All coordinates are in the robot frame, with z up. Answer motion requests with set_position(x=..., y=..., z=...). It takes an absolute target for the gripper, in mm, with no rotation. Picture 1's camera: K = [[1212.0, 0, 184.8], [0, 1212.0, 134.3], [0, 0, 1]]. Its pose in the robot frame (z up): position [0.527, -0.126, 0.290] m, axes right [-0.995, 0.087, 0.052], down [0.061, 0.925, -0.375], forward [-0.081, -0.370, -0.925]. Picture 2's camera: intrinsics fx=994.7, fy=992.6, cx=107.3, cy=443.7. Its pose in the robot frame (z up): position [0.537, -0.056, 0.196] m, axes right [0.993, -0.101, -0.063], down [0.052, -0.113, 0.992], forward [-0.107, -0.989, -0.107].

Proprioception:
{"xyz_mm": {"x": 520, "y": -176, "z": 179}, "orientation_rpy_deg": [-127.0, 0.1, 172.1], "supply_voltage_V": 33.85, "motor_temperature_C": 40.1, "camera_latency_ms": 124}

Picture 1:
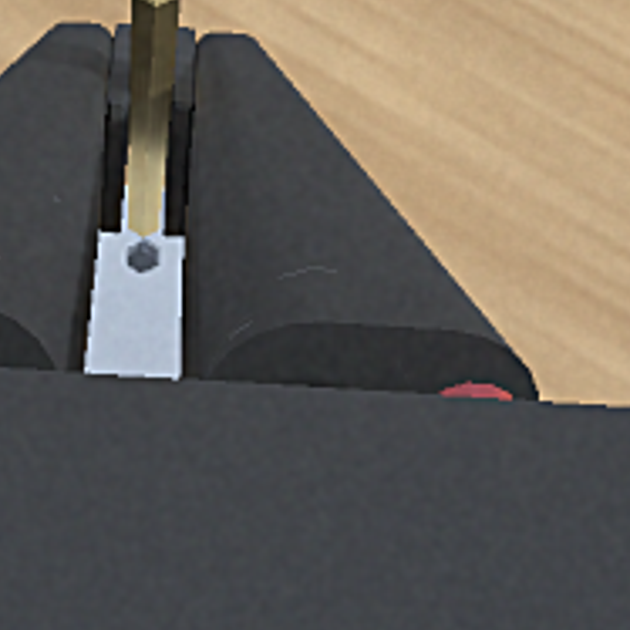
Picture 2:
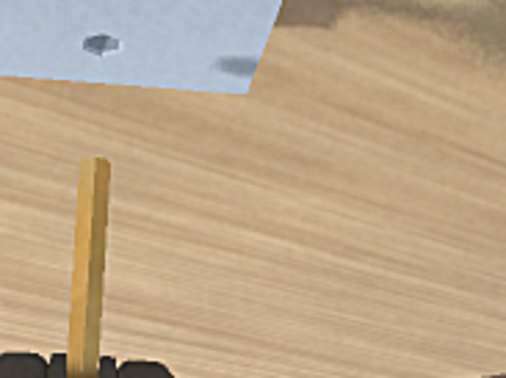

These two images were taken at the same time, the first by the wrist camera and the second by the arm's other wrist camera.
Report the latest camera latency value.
124 ms

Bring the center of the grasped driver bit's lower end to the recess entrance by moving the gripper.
set_position(x=520, y=-176, z=164)
